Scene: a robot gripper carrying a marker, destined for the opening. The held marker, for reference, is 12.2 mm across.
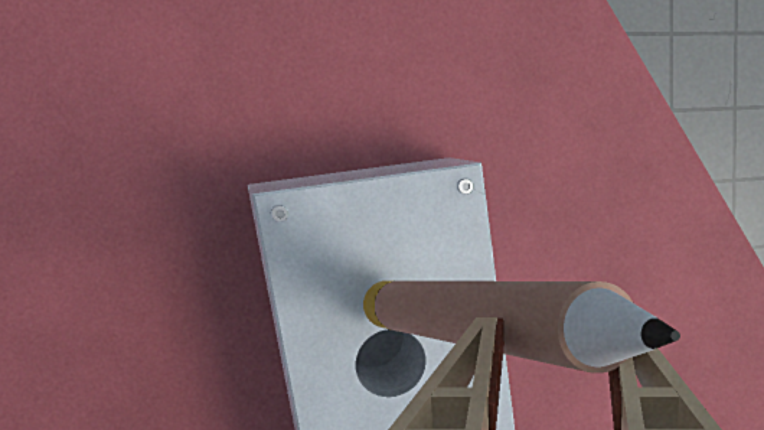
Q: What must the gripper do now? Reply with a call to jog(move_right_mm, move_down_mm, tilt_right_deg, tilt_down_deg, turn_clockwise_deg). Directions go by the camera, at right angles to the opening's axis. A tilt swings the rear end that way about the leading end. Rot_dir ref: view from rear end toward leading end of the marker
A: jog(1.5, 17.1, -4, 9, 0)

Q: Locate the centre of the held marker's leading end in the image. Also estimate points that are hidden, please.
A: [386, 304]

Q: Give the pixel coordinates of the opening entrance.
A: [391, 363]

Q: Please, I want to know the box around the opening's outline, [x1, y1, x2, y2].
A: [355, 329, 425, 397]

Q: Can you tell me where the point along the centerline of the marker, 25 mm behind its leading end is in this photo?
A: [412, 307]

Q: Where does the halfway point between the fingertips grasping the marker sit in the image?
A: [554, 331]

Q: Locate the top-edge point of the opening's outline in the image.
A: [389, 329]

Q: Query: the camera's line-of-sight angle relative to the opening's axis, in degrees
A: 19

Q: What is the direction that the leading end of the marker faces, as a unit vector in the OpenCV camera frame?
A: [-0.42, -0.03, 0.91]

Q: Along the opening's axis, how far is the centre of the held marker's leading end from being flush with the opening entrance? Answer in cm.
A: 0.44 cm

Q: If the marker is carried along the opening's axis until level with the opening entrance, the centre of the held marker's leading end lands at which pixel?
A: [382, 300]
